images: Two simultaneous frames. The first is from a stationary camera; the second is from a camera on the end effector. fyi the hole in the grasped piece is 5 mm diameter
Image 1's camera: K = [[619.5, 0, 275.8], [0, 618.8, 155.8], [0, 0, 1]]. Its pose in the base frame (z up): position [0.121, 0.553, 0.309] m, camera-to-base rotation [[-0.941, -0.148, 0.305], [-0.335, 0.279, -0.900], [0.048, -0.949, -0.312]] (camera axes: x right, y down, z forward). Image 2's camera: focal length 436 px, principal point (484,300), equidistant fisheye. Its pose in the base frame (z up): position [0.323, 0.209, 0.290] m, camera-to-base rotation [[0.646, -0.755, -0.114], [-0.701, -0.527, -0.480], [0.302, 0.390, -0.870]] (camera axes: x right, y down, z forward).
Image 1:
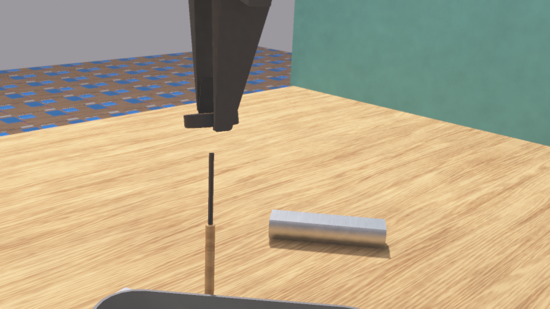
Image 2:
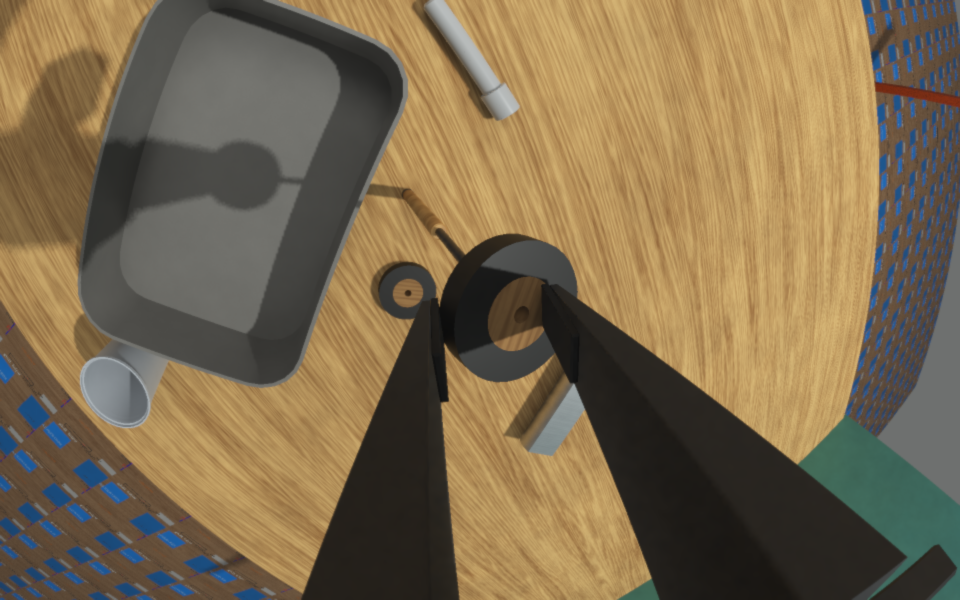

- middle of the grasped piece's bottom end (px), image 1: (211,125)
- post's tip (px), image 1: (211,153)
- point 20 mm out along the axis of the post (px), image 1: (211,127)
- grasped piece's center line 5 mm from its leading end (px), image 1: (211,119)
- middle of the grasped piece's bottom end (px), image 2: (502,303)
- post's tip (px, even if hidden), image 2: (477,276)
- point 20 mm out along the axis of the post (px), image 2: (497,300)
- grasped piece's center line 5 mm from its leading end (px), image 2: (512,309)
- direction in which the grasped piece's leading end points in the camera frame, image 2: [-0.52, -0.32, 0.79]
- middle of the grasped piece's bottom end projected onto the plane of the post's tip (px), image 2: (480,277)
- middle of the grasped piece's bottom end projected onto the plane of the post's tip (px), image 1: (211,152)

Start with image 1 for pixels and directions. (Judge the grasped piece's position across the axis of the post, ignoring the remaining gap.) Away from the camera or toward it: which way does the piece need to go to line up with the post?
toward

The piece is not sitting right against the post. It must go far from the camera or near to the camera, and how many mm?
Near to the camera, by 1.1 mm.

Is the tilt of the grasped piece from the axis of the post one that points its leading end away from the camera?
no

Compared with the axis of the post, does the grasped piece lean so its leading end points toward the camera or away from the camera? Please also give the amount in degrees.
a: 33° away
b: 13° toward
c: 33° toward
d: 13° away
b

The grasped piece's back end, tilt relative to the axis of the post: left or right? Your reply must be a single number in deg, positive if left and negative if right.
6

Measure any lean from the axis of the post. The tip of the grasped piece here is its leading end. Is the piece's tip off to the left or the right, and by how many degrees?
The right, 6°

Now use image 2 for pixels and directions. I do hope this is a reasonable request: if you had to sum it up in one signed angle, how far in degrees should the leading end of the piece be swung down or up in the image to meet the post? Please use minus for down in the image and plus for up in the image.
+2°

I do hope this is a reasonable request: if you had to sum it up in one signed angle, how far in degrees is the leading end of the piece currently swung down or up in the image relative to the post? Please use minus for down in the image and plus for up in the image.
-2°
